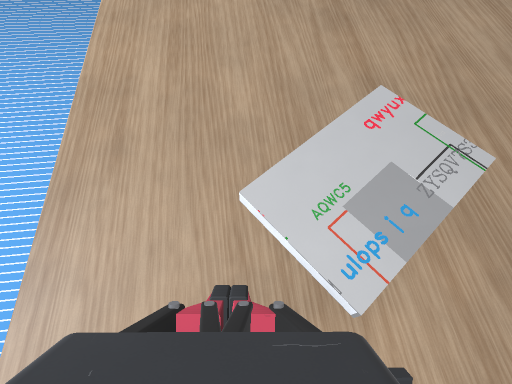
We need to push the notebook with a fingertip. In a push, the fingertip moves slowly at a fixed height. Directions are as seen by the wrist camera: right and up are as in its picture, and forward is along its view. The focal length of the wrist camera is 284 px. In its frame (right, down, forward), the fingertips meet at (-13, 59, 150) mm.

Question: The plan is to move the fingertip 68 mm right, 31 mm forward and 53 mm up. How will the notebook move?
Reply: It slides along with almost no turn.

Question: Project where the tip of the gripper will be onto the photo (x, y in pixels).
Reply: (341, 202)
